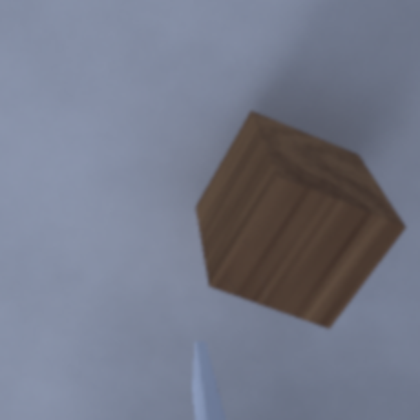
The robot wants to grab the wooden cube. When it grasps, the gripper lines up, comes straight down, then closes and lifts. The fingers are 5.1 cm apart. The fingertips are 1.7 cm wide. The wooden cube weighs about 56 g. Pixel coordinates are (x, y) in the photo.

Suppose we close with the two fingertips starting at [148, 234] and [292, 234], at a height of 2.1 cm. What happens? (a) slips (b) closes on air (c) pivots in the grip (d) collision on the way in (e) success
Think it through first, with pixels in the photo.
Way in: a finger hits the wooden cube at [307, 296].
Answer: d
